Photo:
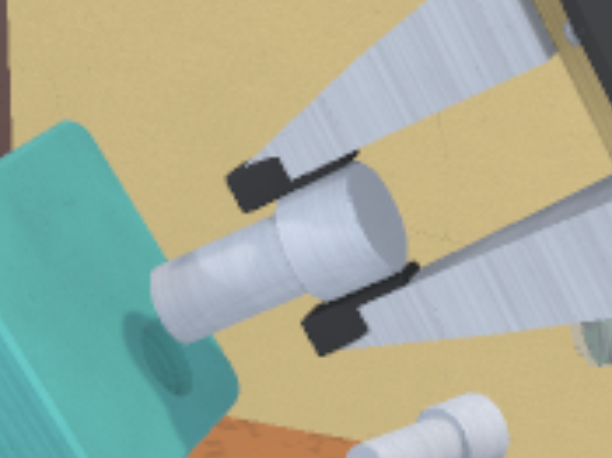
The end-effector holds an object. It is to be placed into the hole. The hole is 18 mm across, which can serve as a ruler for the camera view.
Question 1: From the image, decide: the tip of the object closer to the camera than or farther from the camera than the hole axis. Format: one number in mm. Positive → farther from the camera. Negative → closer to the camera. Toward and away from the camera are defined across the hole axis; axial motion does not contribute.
-7
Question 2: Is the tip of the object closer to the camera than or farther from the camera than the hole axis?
Closer
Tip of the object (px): (173, 304)
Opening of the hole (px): (167, 359)
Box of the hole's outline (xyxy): [141, 321, 192, 397]
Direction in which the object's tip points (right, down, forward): [-0.84, 0.34, 0.42]
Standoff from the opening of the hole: 11 mm
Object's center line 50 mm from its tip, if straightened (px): (367, 199)
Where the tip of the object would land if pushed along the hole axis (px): (132, 327)
